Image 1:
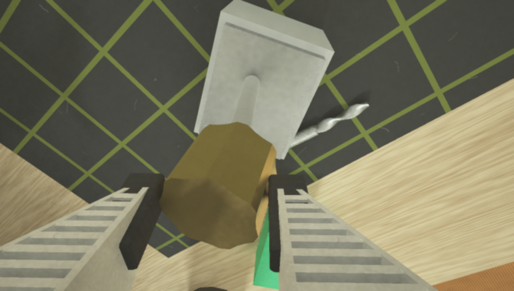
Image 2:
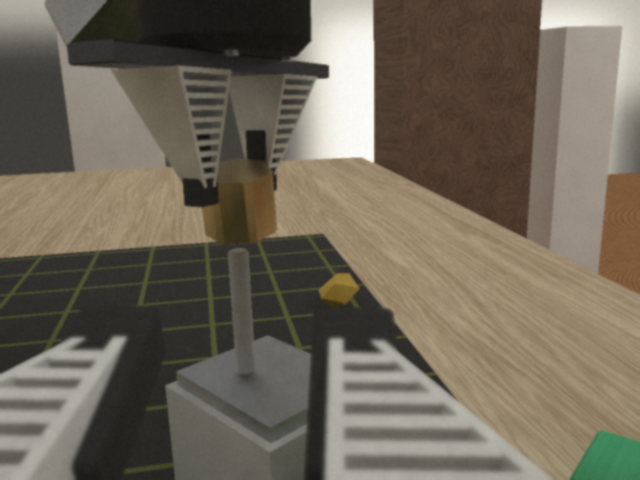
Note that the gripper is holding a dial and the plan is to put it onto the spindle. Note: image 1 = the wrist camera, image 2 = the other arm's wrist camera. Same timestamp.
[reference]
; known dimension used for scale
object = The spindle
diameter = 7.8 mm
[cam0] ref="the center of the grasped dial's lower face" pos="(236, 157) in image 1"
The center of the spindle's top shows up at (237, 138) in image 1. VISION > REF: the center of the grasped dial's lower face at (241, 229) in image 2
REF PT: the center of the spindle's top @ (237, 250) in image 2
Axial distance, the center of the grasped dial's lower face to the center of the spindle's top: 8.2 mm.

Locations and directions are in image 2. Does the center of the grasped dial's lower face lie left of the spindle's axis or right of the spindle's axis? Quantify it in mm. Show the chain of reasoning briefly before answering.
Leading end at (241, 229), spindle at (237, 250)
Gap along the axis ≈ 8.2 mm
Pushed straight on, it lands at (243, 250)
Its miss has a component of 5.1 px right
Scale that way ≈ 2.6 px/mm
Offset = 5.1 / 2.6 = 2.0 mm
Answer: 2.0 mm right
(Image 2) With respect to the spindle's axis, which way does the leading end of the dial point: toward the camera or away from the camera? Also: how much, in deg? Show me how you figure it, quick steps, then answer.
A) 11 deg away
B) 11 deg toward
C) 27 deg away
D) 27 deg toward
If it were straight, the dial would be seen about 76° from end-on
It's seen about 65° from end-on
Its rear end leans 76 - 65 = 11° toward the camera, so its leading end points away from the camera
Answer: A
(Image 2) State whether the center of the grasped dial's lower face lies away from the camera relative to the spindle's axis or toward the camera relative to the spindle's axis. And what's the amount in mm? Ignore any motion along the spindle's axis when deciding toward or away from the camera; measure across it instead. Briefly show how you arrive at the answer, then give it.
Image 2: leading end at (241, 229), spindle at (237, 250)
Image 1: leading end at (236, 157), spindle at (237, 138)
Let g be the gap along the axis, d the offset away from image 2's camera, and s the offset to the right in image 2
s ≈ 2.0 mm
In image 2 it looks 7.7 mm out along the axis: 0.96 g + 0.27 d = 7.7
In image 1 it looks 6.0 mm out along the axis: 0.55 g - 0.64 d + 0.53 s = 6.0
Solving: g = 8.2 mm, d = -0.7 mm
Answer: 0.7 mm toward
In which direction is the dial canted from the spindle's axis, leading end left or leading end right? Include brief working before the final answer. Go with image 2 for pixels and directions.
Leading end at (241, 229)
20 mm back along its center line: (236, 180)
If it were straight, that would be at (238, 178)
The difference has a component of 2.7 px left
At about 2.71 px/mm, that's 2.7 / 2.71 = 1.0 mm
Its rear end leans asin(1.0 / 20) = 3° that way, so its leading end points right
Answer: right
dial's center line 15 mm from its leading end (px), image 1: (219, 191)
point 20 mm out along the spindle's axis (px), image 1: (228, 176)
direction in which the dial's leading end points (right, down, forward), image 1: [0.25, -0.59, 0.77]
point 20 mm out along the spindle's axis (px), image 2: (234, 199)
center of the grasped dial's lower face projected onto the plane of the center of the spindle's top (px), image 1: (239, 143)
